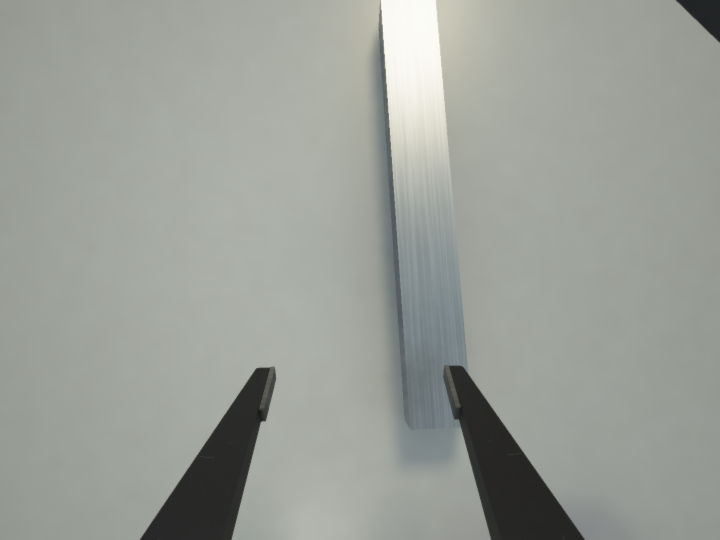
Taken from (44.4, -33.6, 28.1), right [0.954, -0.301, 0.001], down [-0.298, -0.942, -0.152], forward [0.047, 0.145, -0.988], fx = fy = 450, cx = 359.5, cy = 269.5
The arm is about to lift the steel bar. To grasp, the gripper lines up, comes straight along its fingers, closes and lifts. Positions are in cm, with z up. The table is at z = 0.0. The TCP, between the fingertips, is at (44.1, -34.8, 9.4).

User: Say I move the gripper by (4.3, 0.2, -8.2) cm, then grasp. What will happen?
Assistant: It swings in the fingers, since they grip too far from its center of mass.

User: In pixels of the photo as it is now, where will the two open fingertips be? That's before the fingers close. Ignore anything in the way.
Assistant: (369, 336) and (484, 335)

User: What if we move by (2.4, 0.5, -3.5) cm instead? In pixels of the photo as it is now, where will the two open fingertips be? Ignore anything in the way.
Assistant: (333, 341) and (472, 340)

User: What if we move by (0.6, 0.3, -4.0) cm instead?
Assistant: (299, 356) and (437, 355)

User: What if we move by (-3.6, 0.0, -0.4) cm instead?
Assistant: (192, 398) and (357, 397)

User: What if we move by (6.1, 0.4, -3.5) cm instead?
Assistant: (406, 321) and (545, 320)

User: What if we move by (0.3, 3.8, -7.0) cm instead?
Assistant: (285, 297) and (404, 296)

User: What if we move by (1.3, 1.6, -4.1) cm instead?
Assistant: (307, 327) and (442, 326)

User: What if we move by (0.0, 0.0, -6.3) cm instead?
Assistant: (297, 363) and (421, 362)

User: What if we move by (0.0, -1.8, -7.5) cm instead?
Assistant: (308, 393) and (429, 392)
